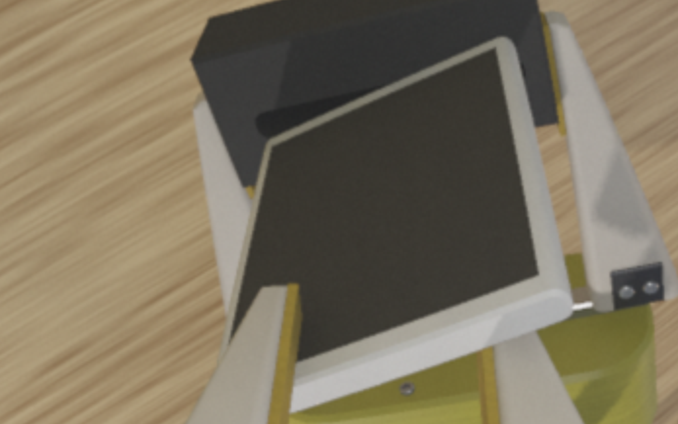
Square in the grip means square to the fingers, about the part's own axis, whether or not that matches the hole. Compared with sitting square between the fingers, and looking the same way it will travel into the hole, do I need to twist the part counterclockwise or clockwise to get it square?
clockwise
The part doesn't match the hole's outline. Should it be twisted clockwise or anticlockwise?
clockwise
